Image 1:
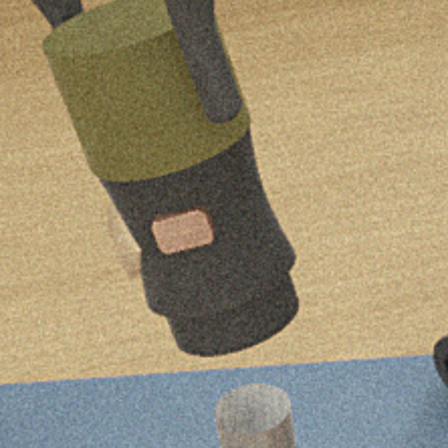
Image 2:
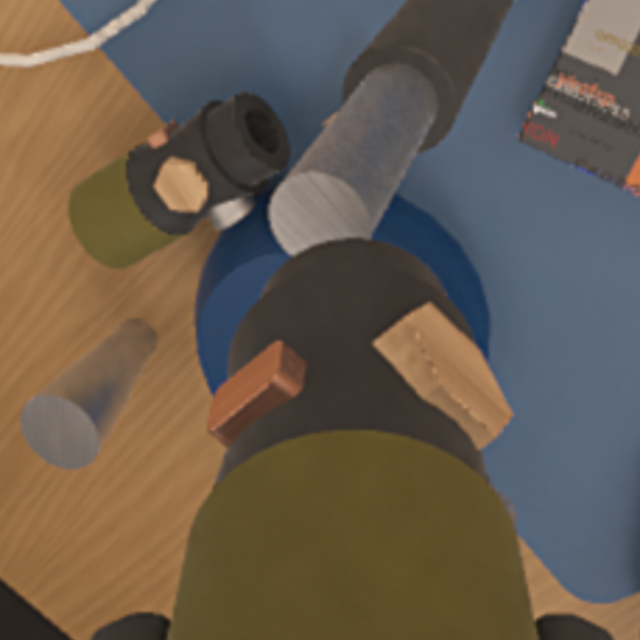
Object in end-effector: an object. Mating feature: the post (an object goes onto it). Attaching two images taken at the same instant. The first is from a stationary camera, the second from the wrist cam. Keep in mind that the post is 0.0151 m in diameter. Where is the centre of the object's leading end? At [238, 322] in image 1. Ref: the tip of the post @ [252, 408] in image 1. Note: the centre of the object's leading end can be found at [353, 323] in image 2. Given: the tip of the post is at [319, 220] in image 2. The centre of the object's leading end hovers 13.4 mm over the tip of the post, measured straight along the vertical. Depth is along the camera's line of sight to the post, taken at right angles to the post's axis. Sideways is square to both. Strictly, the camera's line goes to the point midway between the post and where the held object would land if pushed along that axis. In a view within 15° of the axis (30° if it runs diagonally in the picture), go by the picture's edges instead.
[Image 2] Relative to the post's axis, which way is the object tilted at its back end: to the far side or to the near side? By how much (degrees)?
Near side, 7 degrees

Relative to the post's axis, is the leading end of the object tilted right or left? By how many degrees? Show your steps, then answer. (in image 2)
Leading end at [353, 323]
30 mm back along its center line: [353, 485]
If it were straight, that would be at [277, 478]
The difference has a component of 68.8 px right
At about 9.64 px/mm, that's 68.8 / 9.64 = 7.1 mm
Its back end leans asin(7.1 / 30) = 14° that way, so its leading end points left
Answer: Left, 14 degrees

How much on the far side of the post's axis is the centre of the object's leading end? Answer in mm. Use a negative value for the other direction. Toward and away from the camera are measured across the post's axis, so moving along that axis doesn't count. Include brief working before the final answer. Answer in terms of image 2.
Image 2: leading end at [353, 323], post at [319, 220]
Image 1: leading end at [238, 322], post at [252, 408]
Let g be the gap along the axis, d the offset away from image 2's camera, and s the offset to the right in image 2
s ≈ 11.2 mm
In image 2 it looks 8.7 mm out along the axis: 0.54 g + 0.84 d - 0.06 s = 8.7
In image 1 it looks 17.6 mm out along the axis: 0.75 g + 0.15 d + 0.64 s = 17.6
Solving: g = 13.4 mm, d = 2.5 mm
Answer: +2.5

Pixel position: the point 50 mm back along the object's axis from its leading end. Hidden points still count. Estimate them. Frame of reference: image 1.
[155, 100]

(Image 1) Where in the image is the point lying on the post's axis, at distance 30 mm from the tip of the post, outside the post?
[233, 291]

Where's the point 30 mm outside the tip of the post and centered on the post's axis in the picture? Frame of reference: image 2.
[242, 336]

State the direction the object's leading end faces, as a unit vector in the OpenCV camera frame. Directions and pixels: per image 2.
[0.00, -0.33, 0.94]

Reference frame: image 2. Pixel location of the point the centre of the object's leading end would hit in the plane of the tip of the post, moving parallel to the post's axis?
[378, 273]

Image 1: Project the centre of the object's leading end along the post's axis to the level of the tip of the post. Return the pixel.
[246, 372]
